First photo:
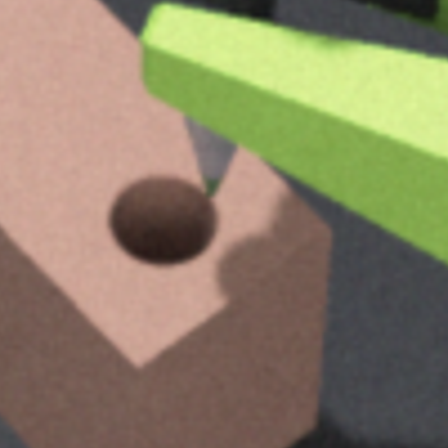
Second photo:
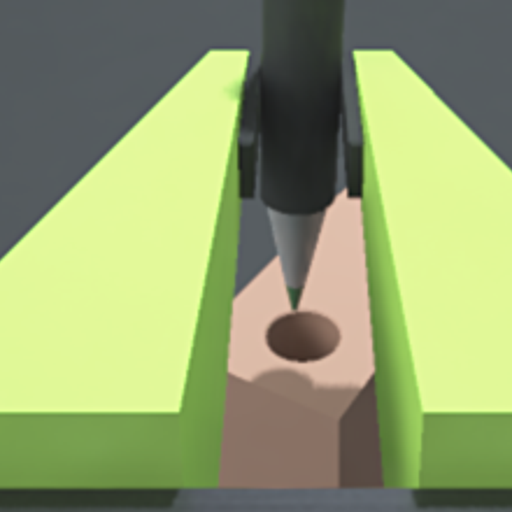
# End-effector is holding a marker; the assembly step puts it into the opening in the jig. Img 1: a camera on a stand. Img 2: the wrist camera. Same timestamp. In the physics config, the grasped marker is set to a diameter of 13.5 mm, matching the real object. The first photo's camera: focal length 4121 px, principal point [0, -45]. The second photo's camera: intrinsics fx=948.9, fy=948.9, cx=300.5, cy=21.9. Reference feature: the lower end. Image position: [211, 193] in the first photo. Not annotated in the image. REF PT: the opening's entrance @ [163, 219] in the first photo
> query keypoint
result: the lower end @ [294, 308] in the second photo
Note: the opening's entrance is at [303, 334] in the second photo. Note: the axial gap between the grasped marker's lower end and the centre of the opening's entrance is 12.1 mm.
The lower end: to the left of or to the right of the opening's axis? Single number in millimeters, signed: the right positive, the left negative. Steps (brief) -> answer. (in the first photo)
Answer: Lower end at [211, 193], opening at [163, 219]
Gap along the axis ≈ 12.1 mm
Pushed straight in, it lands at [209, 242]
Its miss has a component of 46.7 px to the right
Scale that way ≈ 7.33 px/mm
Offset = 46.7 / 7.33 = 6.4 mm
Answer: 6.4
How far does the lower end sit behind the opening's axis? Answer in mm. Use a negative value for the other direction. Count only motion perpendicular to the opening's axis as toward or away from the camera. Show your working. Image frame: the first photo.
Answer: The first photo: lower end at [211, 193], opening at [163, 219]
The second photo: lower end at [294, 308], opening at [303, 334]
Let g be the gap along the axis, d the offset away from the first photo's camera, and s the offset to the right in the first photo
s ≈ 6.4 mm
In the first photo it looks 3.6 mm out along the axis: 0.55 g + 0.84 d - 0.01 s = 3.6
In the second photo it looks 4.6 mm out along the axis: 0.76 g + 0.19 d - 0.62 s = 4.6
Solving: g = 12.2 mm, d = -3.6 mm
Answer: -3.6
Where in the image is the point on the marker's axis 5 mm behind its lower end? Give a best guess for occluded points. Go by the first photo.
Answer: [213, 171]
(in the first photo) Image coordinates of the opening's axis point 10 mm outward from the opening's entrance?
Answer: [164, 178]
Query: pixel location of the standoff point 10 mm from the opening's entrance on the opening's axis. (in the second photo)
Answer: [302, 293]
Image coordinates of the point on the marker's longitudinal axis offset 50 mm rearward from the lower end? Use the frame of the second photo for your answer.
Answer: [301, 63]
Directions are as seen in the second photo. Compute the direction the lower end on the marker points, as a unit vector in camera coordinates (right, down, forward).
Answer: [-0.03, 0.93, 0.38]
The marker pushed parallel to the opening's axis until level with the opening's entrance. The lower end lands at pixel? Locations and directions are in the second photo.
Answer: [295, 360]
